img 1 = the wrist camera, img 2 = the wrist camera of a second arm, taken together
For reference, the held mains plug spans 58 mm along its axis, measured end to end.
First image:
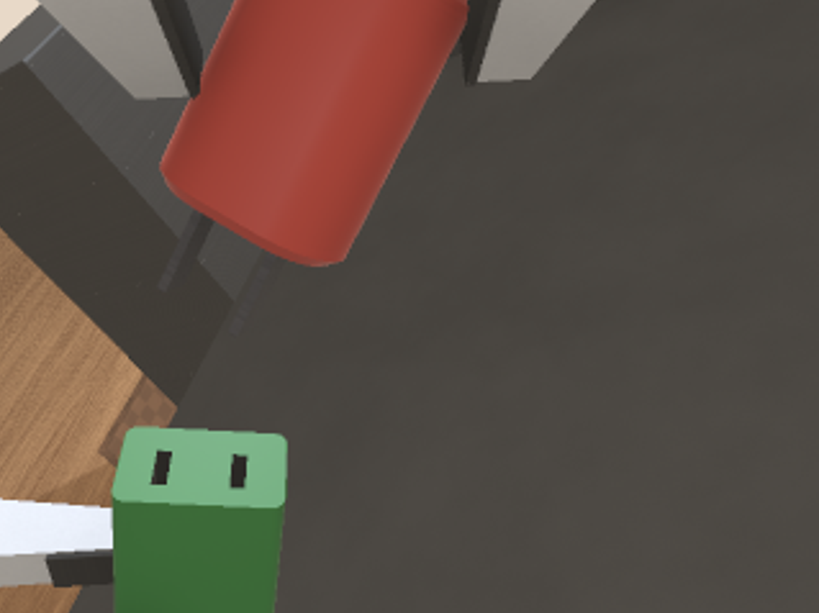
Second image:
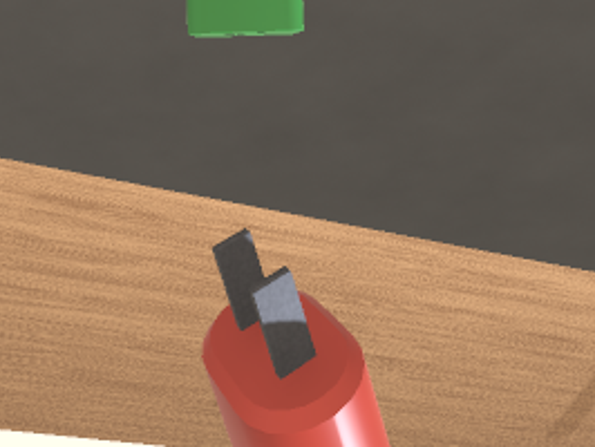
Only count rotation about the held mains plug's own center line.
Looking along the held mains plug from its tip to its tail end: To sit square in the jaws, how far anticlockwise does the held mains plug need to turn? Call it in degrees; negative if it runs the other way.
-19
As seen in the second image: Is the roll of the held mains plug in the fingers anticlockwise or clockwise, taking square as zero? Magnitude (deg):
19° anticlockwise
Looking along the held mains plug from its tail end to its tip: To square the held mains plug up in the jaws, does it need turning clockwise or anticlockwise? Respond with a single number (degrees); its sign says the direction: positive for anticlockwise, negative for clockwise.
19
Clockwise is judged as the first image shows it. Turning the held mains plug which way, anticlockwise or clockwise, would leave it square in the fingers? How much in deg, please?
19° anticlockwise
